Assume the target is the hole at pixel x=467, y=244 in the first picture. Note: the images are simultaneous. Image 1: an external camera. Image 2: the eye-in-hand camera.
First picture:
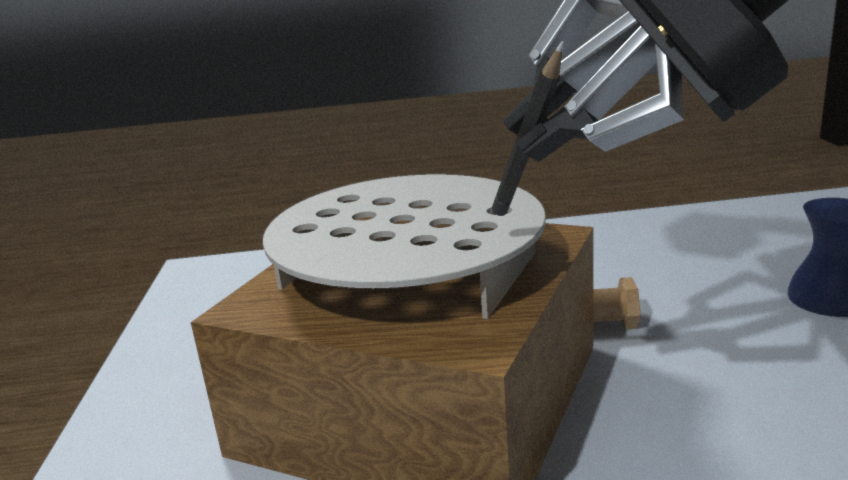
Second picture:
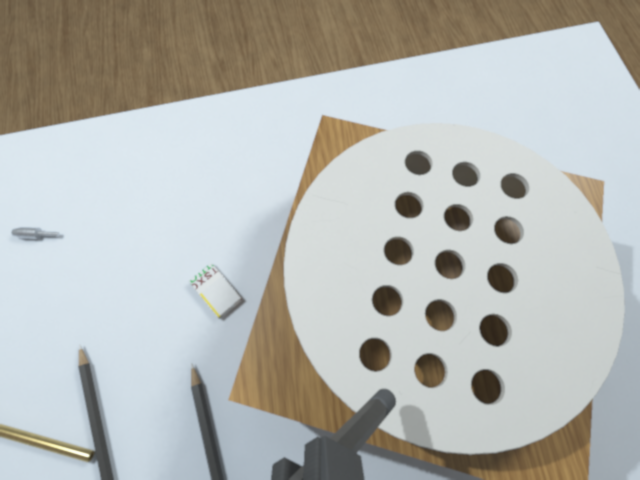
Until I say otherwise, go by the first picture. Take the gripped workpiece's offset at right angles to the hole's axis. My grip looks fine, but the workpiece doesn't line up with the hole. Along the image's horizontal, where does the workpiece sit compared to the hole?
To the right of it.
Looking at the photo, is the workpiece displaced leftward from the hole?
No
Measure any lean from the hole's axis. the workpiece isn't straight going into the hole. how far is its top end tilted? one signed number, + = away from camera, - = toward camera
-32°
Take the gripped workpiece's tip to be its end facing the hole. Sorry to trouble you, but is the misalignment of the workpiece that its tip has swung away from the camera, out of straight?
Yes
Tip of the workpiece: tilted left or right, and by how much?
Left by 14°
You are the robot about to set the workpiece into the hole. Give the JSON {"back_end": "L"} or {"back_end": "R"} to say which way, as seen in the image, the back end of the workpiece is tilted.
{"back_end": "R"}
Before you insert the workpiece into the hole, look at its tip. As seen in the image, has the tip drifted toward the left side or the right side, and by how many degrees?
The left side, 14 degrees
